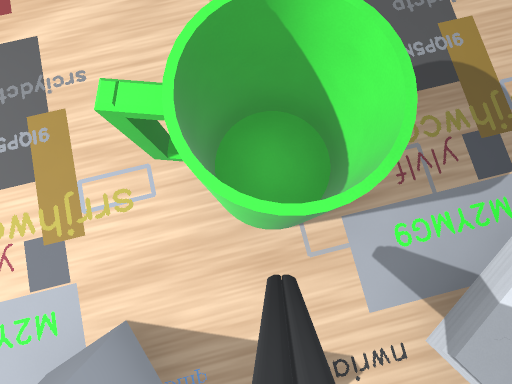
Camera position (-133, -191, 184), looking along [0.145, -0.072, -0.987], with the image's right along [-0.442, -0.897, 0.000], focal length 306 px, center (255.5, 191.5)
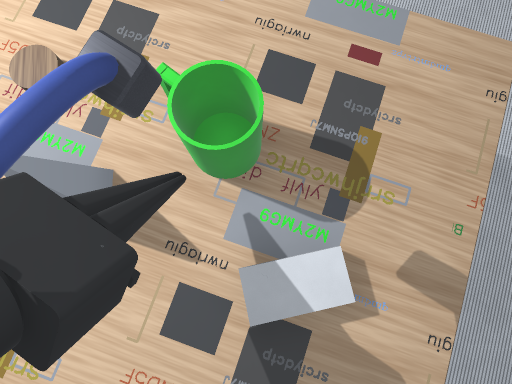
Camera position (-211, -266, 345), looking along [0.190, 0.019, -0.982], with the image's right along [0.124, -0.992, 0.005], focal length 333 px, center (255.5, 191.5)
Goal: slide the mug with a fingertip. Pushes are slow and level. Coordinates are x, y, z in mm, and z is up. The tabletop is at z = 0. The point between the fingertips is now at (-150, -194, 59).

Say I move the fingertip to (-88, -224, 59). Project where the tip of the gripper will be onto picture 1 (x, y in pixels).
(277, 115)

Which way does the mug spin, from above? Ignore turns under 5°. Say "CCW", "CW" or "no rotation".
CCW
